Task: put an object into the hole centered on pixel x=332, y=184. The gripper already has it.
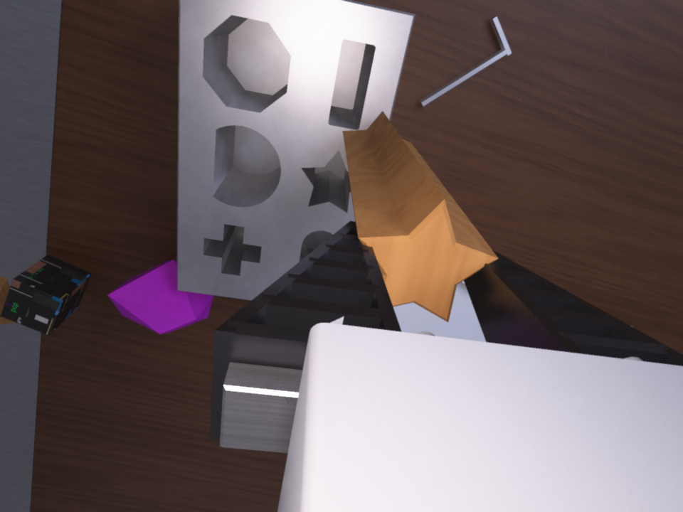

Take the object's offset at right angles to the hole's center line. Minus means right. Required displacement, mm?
29.2 mm

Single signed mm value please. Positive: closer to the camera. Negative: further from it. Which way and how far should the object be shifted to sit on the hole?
-19.9
